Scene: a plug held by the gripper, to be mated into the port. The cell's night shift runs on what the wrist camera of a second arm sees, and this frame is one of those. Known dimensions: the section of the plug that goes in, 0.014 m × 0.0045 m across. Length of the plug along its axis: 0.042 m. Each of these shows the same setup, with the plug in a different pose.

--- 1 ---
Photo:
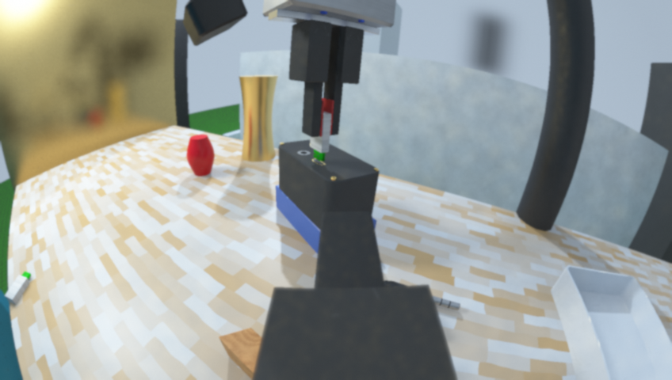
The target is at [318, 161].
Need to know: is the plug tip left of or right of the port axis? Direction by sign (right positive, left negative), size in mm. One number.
0.1
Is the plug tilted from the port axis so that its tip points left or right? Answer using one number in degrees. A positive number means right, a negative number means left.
0
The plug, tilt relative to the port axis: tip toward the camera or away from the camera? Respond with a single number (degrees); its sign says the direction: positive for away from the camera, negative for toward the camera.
0
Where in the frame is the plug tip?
[318, 158]
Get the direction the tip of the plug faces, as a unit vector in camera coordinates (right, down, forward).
[-0.08, 0.89, 0.44]

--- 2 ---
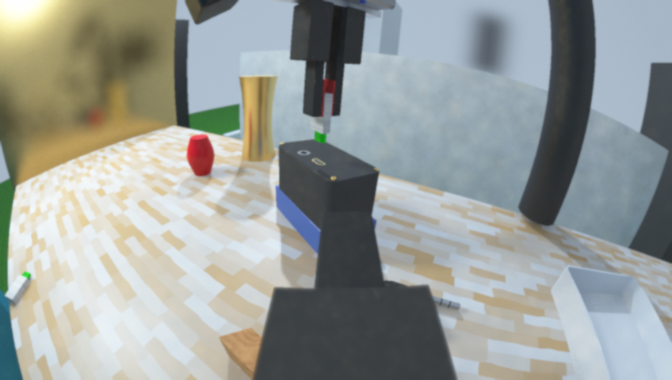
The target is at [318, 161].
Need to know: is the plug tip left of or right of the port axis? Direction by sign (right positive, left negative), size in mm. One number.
0.0
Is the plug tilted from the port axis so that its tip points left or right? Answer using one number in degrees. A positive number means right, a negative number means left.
0
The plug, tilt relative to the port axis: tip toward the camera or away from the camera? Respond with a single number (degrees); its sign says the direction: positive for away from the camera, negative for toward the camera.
0
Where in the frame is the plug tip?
[319, 141]
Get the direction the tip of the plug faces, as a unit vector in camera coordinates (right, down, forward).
[-0.08, 0.89, 0.44]

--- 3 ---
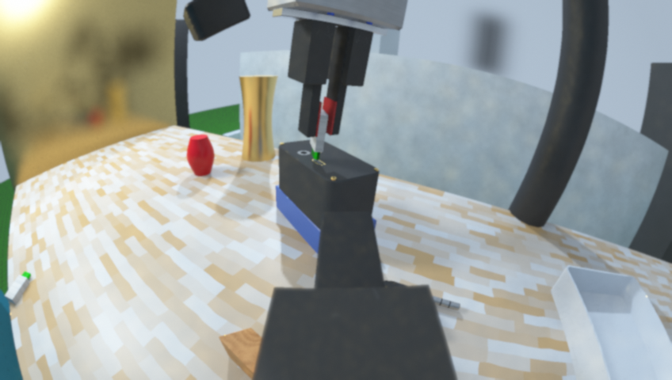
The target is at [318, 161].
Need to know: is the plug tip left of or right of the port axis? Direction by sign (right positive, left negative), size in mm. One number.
-3.0
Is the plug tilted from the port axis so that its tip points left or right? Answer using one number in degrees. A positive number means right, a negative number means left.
-4
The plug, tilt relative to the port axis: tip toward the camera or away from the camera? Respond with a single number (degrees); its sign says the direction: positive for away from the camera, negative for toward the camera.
6
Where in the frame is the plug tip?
[315, 156]
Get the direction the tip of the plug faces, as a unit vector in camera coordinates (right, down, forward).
[-0.16, 0.84, 0.52]

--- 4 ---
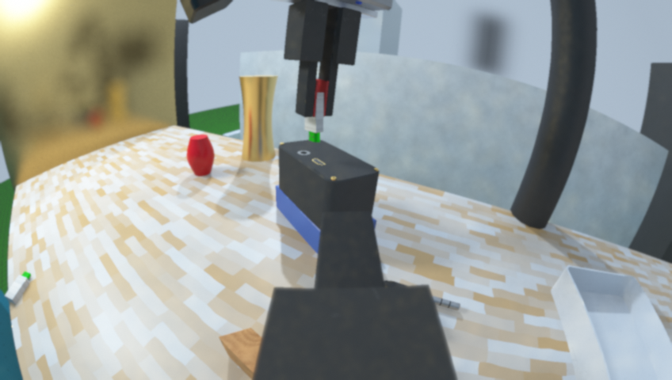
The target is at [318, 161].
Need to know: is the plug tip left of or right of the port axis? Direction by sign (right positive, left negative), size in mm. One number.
-4.8
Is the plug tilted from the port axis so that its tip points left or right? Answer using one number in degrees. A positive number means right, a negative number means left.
3
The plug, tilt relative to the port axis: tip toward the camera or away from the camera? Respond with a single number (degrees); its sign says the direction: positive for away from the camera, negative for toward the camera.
-4
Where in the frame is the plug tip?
[313, 141]
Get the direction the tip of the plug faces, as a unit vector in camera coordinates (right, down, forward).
[-0.02, 0.92, 0.38]

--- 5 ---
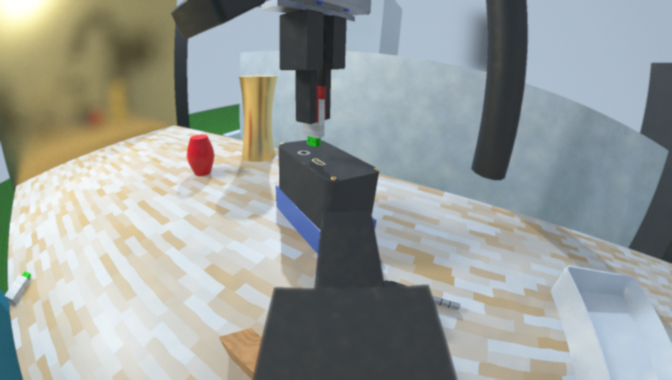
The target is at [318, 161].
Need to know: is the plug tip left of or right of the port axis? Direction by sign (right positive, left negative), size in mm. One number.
-5.2
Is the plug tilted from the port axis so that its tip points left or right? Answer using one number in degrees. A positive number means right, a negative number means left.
3
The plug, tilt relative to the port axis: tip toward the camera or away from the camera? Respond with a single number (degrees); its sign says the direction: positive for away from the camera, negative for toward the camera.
2
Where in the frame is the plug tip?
[313, 145]
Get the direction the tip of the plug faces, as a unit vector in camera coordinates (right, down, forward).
[-0.03, 0.88, 0.47]

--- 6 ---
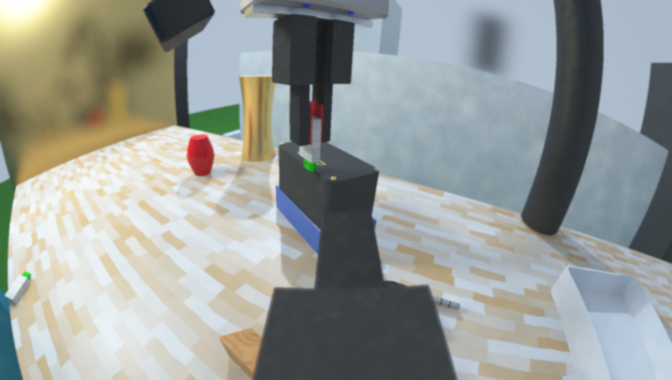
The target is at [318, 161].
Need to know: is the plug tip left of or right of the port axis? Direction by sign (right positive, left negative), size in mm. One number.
-7.1
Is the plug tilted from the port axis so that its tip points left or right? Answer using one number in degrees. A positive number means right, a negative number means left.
2
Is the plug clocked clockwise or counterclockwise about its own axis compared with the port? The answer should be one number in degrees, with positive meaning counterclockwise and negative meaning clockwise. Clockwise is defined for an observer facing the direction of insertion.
1
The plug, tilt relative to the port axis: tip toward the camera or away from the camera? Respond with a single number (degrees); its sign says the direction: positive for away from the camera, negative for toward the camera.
1
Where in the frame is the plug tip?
[309, 168]
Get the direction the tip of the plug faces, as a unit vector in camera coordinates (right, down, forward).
[-0.05, 0.89, 0.46]

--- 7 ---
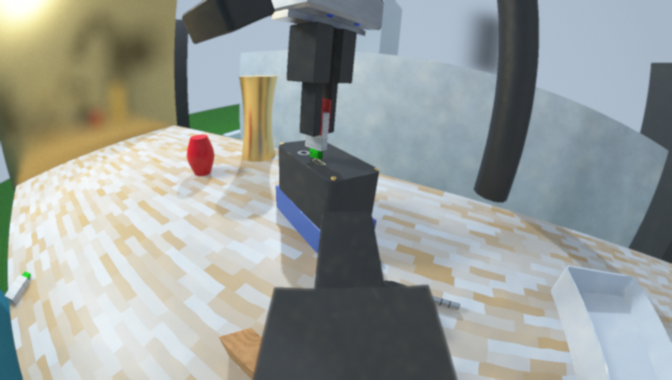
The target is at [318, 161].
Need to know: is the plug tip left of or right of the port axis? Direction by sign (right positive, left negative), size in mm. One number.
-2.8
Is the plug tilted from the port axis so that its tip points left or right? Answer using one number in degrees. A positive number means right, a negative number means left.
0
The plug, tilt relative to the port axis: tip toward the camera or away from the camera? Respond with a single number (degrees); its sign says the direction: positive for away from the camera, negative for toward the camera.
0
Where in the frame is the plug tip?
[315, 157]
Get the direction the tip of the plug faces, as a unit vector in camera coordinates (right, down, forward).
[-0.08, 0.89, 0.44]

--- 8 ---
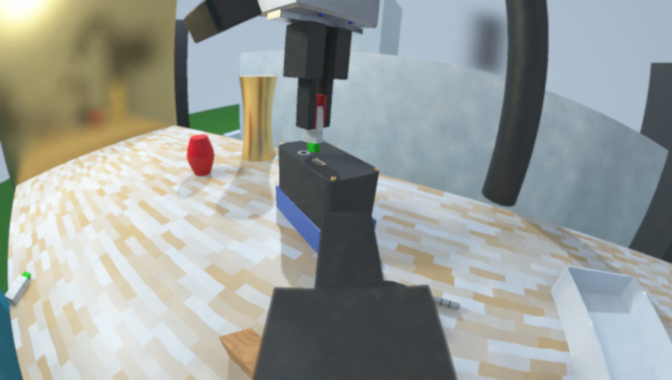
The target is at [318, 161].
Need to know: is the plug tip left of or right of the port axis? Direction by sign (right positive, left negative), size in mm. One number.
-5.4
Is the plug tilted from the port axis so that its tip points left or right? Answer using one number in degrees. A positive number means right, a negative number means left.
4
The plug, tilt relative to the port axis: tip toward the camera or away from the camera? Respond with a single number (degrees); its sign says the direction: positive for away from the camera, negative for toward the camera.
-6
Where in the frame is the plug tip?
[312, 151]
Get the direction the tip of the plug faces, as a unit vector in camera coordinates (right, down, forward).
[-0.01, 0.94, 0.35]
